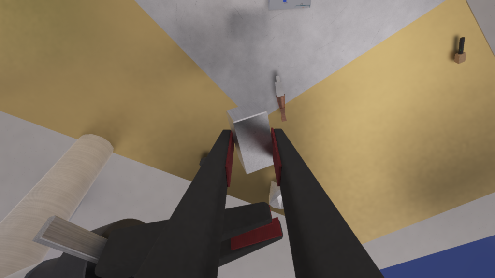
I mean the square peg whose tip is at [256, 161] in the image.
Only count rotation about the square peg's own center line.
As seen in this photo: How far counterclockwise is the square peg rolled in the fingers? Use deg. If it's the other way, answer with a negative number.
+18
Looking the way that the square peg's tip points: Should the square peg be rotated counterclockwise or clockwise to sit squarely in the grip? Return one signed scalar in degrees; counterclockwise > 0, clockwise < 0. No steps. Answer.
-18
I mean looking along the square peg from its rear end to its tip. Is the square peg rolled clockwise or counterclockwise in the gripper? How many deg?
18° counterclockwise
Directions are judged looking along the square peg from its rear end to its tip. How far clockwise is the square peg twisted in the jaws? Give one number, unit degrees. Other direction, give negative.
-18
